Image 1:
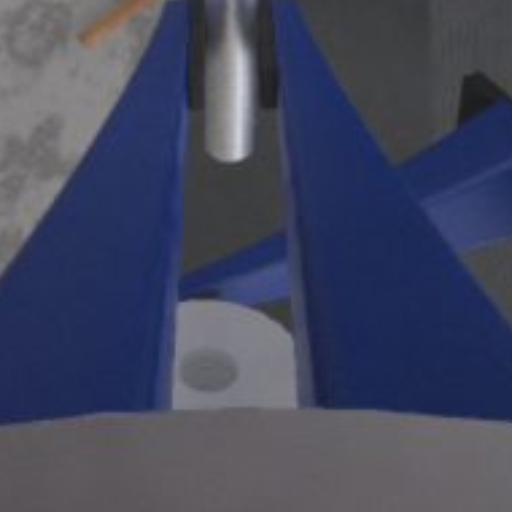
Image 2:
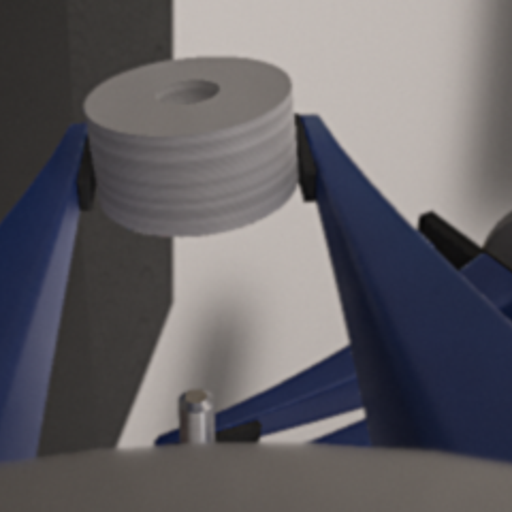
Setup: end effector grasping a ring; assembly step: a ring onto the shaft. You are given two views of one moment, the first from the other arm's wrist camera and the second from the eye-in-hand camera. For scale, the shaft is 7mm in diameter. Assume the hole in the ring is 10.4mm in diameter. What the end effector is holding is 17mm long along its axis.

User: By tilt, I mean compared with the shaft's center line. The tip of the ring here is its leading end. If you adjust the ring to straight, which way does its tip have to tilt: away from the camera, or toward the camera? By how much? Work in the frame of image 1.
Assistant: Away from the camera, 3 degrees

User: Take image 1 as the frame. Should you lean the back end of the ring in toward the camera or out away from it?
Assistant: toward

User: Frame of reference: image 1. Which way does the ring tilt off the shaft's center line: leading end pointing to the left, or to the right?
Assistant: Right

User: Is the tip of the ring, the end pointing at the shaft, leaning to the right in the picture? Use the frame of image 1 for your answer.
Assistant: Yes

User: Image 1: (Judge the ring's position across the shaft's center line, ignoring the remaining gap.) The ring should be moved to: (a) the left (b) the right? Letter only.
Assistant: b

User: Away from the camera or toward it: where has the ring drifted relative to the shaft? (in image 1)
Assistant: Toward it

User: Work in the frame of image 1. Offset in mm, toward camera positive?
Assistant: 3 mm
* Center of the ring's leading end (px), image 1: x=208, y=369
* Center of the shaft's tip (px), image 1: x=229, y=154
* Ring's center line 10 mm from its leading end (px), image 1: x=204, y=402
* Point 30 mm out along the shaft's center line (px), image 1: x=227, y=296
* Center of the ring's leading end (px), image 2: x=198, y=185
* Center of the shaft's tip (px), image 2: x=196, y=396
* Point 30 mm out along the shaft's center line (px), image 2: x=192, y=273
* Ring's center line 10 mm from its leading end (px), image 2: x=192, y=132
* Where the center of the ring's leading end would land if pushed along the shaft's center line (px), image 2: x=203, y=382
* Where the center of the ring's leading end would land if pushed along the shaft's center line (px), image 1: x=208, y=165
